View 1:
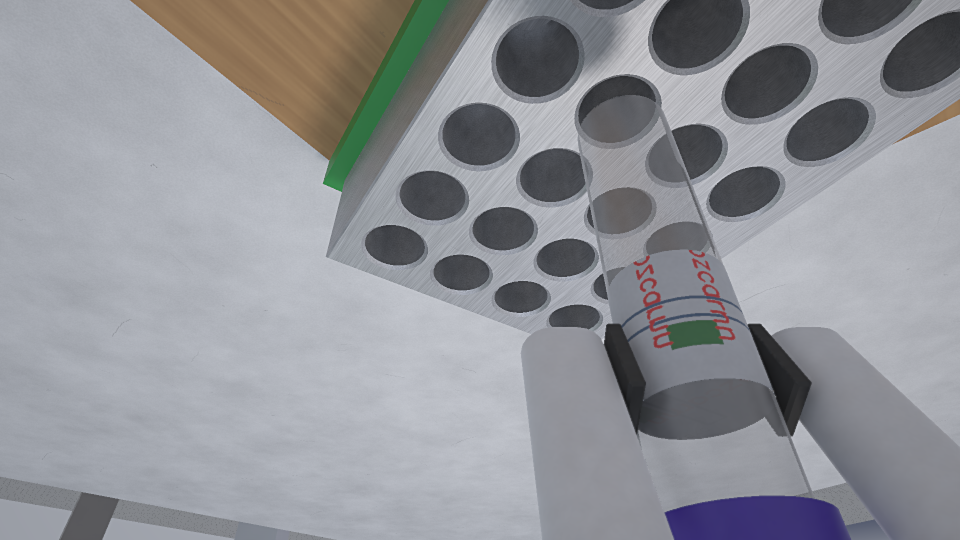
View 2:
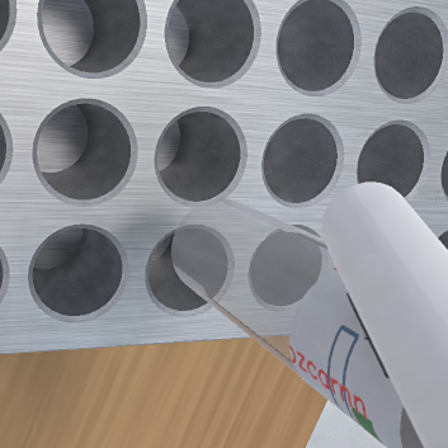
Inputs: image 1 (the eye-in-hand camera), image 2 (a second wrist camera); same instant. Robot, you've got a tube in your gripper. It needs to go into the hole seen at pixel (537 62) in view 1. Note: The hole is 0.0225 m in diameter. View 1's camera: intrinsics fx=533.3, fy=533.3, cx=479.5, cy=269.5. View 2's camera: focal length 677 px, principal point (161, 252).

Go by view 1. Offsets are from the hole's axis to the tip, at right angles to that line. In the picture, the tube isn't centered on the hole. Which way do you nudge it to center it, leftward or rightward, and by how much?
Leftward, 16.4 mm
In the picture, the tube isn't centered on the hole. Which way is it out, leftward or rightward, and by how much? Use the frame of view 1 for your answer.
Rightward, 16.4 mm
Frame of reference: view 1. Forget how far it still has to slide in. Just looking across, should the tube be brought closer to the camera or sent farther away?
closer
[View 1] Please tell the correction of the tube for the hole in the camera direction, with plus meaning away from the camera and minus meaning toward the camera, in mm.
-6.2 mm
